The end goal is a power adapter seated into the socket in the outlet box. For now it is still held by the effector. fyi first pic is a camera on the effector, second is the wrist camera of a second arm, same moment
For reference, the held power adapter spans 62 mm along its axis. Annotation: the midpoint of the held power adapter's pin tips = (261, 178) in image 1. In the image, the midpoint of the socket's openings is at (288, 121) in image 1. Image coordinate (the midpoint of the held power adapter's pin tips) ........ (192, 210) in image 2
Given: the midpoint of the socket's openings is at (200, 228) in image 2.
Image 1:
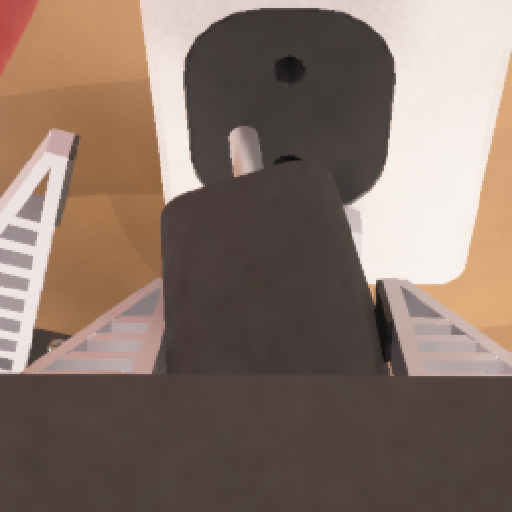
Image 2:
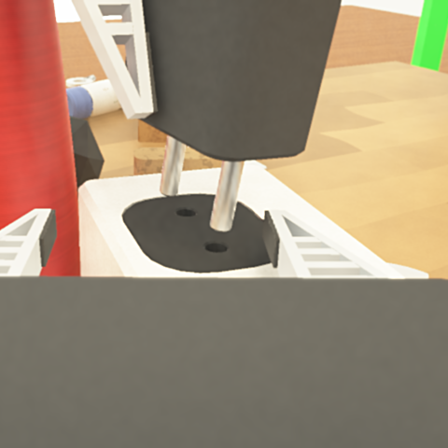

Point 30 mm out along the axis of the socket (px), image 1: (288, 257)
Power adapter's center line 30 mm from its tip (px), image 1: (283, 324)
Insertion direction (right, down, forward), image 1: [0.02, -0.77, 0.64]
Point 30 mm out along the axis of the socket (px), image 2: (207, 99)
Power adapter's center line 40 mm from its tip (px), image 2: (227, 18)
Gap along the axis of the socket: 7 mm
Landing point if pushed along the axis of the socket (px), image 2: (191, 240)
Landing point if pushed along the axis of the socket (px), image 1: (262, 148)

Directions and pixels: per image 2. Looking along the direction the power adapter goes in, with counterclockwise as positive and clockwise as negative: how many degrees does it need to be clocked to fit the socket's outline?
-16°

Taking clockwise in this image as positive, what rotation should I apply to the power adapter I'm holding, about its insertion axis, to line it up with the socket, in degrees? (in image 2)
+16°

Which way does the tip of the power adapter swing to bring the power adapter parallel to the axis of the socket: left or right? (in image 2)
Right

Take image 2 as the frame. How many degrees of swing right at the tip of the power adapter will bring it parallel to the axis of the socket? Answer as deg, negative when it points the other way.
+7

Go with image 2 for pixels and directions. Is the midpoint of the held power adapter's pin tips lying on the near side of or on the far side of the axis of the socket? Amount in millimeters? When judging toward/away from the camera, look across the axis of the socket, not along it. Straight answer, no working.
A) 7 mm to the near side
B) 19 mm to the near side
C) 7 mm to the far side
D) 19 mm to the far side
A

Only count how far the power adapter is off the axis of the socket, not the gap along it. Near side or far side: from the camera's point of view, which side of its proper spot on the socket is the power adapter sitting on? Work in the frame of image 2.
Near side

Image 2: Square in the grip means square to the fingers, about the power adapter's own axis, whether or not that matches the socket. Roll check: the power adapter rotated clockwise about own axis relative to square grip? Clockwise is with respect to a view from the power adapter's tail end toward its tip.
No

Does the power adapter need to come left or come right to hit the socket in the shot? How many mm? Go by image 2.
Right, 2 mm

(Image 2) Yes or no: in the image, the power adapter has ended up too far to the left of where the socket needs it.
Yes

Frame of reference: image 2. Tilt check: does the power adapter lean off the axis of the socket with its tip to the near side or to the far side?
Near side

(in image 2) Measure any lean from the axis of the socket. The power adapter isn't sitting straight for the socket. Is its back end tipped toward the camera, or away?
Away
